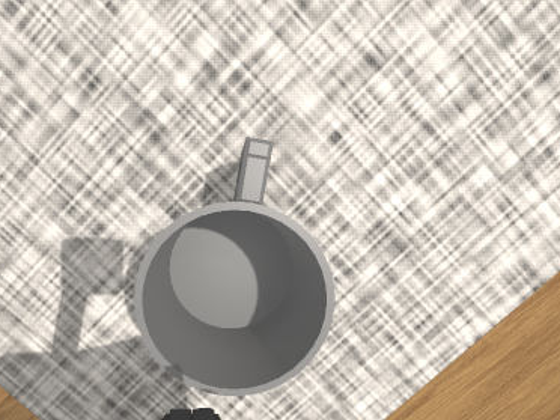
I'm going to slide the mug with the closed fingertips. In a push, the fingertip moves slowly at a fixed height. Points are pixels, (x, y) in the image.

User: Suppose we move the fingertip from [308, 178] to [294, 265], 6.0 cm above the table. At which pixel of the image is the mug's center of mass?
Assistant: [233, 269]

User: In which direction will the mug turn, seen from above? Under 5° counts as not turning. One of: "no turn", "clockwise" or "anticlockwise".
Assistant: clockwise
